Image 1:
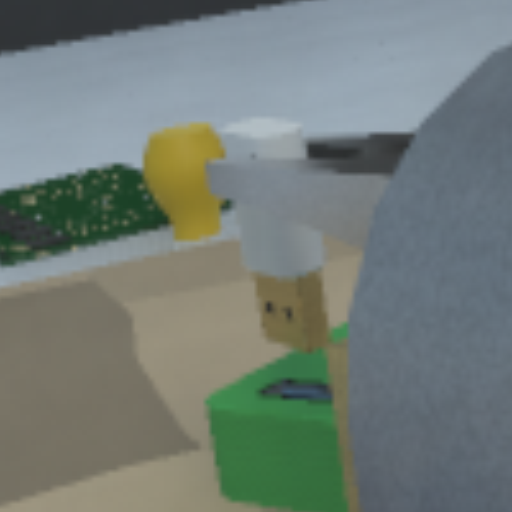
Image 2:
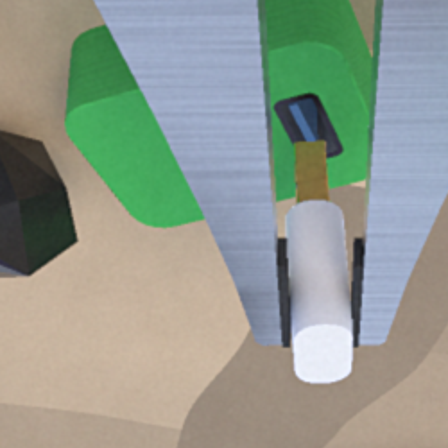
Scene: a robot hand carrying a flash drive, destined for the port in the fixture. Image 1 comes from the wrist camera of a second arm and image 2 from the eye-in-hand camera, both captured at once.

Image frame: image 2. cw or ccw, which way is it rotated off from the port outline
cw
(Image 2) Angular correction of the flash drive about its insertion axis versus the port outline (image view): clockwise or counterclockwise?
counterclockwise
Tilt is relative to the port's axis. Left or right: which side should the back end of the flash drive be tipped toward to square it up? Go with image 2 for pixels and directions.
Left
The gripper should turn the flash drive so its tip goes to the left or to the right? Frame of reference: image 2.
So the tip goes to the right.
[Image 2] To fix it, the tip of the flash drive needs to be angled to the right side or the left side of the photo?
It needs to be angled to the right side.
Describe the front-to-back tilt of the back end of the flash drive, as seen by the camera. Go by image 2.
Leaning toward the camera
